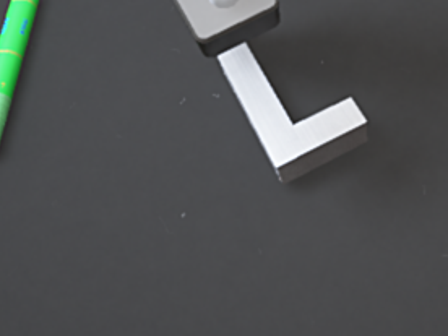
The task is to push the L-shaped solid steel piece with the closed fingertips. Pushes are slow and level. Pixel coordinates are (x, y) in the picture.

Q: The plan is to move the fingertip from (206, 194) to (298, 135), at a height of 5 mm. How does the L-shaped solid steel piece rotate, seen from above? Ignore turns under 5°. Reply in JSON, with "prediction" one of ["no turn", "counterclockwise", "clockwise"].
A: {"prediction": "counterclockwise"}
